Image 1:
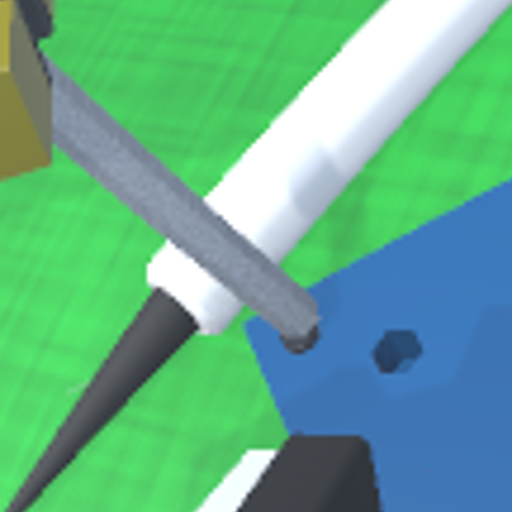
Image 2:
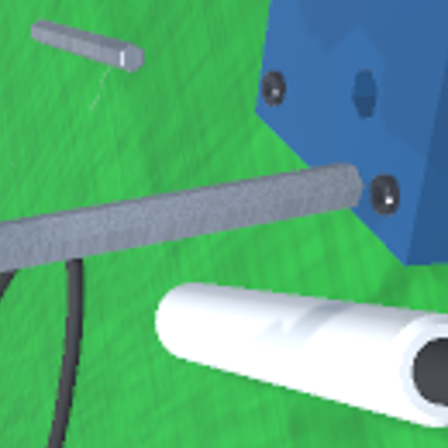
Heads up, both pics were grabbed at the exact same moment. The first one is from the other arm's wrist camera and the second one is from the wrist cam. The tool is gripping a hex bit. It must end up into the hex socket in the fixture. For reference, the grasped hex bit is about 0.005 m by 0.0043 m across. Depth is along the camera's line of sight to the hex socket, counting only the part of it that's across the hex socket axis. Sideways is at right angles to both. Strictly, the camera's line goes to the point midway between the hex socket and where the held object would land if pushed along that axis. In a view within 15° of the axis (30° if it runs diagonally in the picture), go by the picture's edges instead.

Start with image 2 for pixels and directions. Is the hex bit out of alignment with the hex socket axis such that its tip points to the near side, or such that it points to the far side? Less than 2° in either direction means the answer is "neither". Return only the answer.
far side
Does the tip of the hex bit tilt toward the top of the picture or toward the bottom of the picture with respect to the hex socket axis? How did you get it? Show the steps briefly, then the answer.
Tip at (350, 184)
30 mm back along its center line: (92, 230)
If it were straight, that would be at (70, 203)
The difference has a component of 26.2 px toward the bottom of the picture
At about 10.05 px/mm, that's 26.2 / 10.05 = 2.6 mm
Its tail end leans asin(2.6 / 30) = 5° that way, so its tip points toward the top of the picture
Final answer: up
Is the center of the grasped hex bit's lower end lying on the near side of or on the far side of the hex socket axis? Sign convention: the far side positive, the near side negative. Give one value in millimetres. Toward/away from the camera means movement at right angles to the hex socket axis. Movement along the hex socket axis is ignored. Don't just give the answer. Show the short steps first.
Image 2: tip at (350, 184), hex socket at (364, 93)
Image 1: tip at (301, 318), hex socket at (397, 351)
Let g be the gap along the axis, d the offset away from image 2's camera, and s the offset downward in image 2
s ≈ 9.4 mm
In image 2 it looks 1.7 mm out along the axis: 0.89 g + 0.45 d - 0.01 s = 1.7
In image 1 it looks -7.1 mm across the axis (right is positive): 0.92 d - 0.39 s = -7.1
Solving: g = 3.9 mm, d = -3.7 mm
Final answer: -3.7
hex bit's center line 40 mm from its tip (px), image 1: (71, 119)
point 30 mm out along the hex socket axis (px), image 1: (301, 180)
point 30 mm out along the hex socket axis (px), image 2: (91, 110)
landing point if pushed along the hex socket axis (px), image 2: (385, 181)
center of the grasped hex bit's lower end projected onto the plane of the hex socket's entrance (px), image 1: (313, 337)
